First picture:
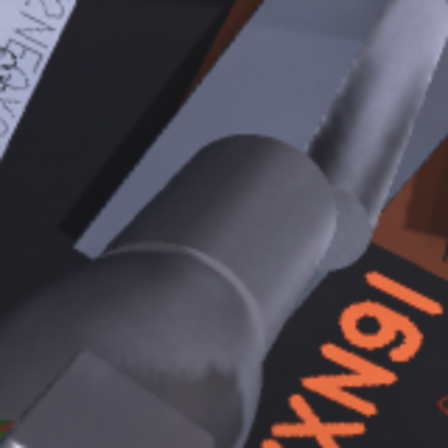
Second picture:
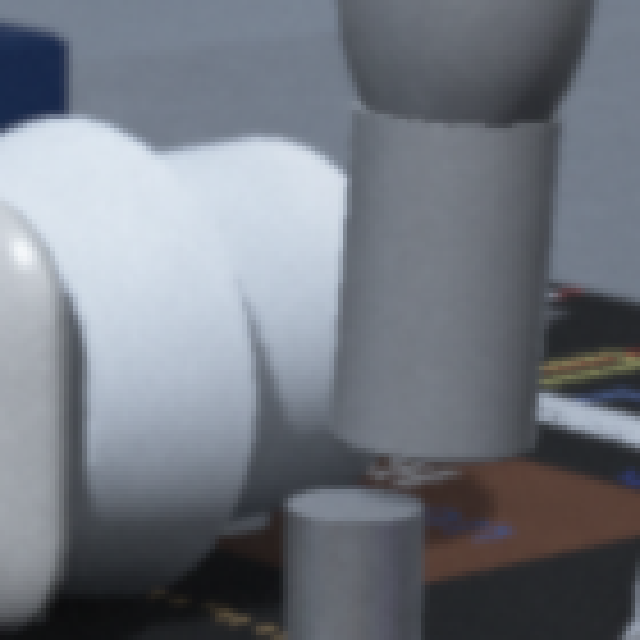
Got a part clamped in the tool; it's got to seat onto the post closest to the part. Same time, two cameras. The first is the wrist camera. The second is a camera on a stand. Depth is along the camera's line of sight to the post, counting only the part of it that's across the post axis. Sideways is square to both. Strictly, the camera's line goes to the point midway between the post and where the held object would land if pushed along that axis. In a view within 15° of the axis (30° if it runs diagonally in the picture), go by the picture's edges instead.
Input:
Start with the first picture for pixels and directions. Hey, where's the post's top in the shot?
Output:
(320, 227)
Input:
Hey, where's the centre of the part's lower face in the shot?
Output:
(257, 206)
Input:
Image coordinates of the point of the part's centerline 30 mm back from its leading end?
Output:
(125, 384)
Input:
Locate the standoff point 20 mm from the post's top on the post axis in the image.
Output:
(266, 342)
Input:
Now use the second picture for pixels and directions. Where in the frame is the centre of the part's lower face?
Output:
(432, 440)
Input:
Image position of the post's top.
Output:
(355, 504)
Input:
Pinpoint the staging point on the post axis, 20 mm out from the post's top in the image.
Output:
(360, 212)
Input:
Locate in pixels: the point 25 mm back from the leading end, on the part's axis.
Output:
(460, 72)
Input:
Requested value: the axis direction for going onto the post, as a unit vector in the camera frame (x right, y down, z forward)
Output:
[-0.01, 0.95, 0.31]
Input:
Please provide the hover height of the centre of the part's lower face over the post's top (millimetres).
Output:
3.8 mm
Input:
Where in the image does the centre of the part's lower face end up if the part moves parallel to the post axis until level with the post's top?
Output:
(430, 495)
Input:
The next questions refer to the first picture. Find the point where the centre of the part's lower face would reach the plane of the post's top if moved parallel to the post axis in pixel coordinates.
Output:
(268, 188)
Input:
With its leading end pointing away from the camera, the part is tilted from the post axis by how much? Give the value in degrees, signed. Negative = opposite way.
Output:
1
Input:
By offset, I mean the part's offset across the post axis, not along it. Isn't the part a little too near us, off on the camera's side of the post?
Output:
Yes
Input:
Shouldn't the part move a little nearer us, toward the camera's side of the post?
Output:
No
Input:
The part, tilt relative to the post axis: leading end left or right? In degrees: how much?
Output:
Right, 3°
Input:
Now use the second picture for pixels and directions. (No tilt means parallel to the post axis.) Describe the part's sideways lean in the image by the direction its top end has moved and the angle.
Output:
Right, 3°
